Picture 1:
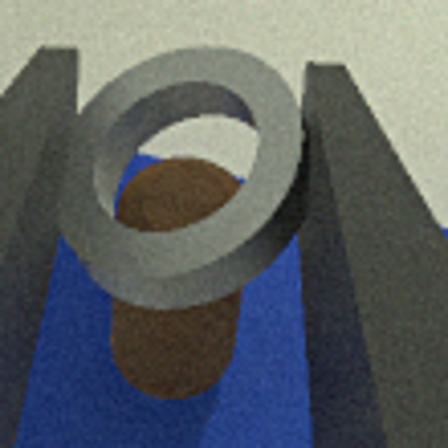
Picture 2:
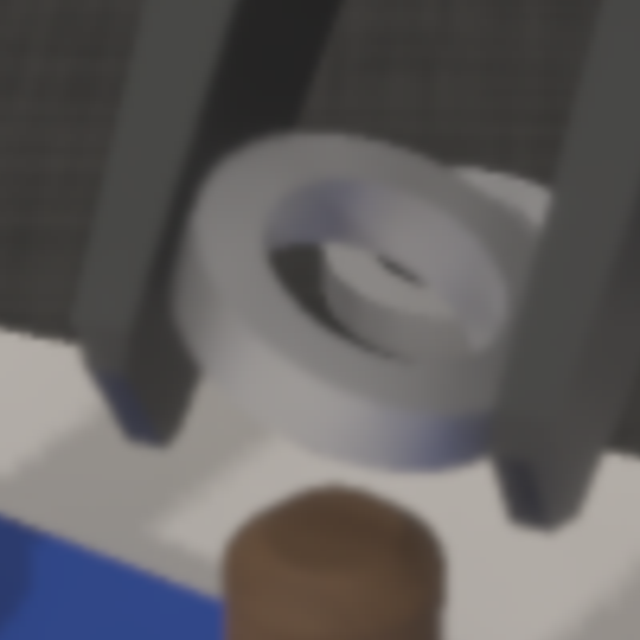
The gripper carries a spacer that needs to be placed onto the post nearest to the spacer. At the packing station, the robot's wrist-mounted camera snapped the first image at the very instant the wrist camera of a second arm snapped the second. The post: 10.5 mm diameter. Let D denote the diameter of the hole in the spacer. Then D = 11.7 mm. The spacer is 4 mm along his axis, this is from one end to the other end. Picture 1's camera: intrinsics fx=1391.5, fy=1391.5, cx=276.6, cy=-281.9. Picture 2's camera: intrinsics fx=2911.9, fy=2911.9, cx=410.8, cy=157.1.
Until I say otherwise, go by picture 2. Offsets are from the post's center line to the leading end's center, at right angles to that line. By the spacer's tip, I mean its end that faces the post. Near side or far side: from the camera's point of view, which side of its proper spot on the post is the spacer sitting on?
Far side
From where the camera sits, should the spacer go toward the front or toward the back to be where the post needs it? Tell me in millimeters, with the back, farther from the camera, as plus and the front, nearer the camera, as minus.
-4 mm
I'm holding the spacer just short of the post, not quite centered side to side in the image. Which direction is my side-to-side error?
Rightward.
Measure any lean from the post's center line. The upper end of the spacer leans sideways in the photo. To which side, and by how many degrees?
Right, 20°
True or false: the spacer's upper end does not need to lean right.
true
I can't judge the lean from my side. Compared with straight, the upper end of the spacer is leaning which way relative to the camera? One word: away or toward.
toward
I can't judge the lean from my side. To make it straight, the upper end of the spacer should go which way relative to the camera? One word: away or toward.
away
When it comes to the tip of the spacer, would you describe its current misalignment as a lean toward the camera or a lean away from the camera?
Away
